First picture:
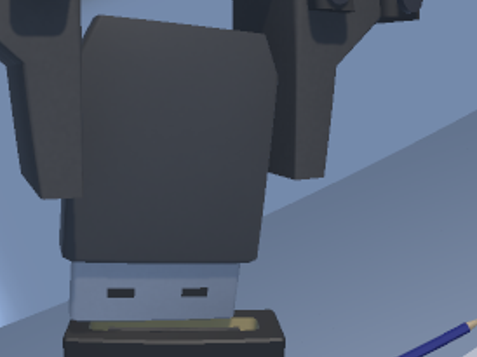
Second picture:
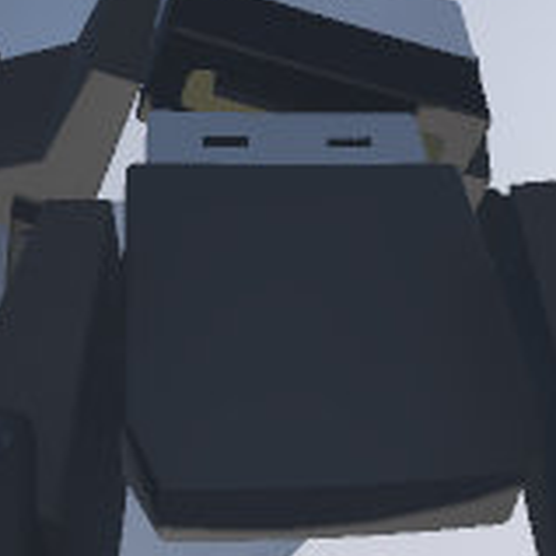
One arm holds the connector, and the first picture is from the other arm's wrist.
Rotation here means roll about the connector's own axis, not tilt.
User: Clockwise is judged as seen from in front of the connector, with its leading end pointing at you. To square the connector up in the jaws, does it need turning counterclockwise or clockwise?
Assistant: clockwise
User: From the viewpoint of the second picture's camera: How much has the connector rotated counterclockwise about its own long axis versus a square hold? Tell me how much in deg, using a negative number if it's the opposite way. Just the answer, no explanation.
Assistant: -7
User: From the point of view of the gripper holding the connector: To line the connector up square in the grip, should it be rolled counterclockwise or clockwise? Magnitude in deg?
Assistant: counterclockwise, 7°
